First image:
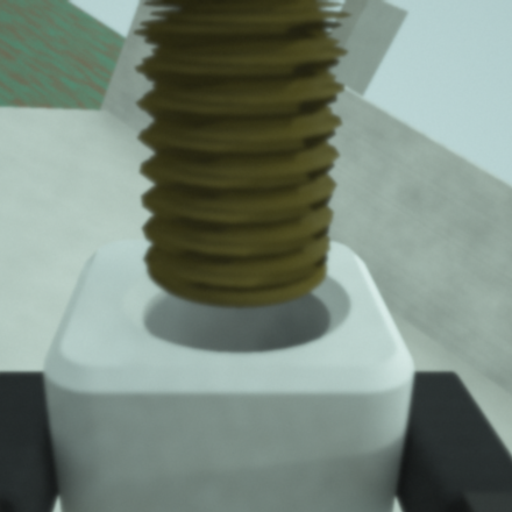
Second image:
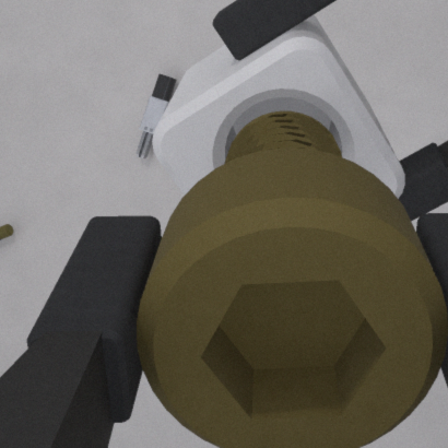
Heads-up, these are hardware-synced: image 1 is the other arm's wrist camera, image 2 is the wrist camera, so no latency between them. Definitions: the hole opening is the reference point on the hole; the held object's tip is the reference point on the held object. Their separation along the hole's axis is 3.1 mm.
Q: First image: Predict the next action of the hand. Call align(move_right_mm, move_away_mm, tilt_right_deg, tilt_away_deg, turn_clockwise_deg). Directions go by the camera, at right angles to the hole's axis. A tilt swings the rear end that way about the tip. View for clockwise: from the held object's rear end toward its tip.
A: align(0.0, 0.0, 0, 0, 0)
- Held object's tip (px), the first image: (236, 270)
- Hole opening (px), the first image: (236, 296)
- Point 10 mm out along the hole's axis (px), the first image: (237, 208)
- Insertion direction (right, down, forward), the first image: [0.00, 0.89, 0.45]
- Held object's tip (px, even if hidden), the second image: (284, 164)
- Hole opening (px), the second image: (283, 157)
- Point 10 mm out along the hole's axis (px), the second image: (285, 179)
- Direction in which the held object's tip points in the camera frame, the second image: [-0.02, -0.34, 0.94]
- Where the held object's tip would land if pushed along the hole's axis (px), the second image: (284, 158)
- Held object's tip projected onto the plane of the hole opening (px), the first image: (235, 296)
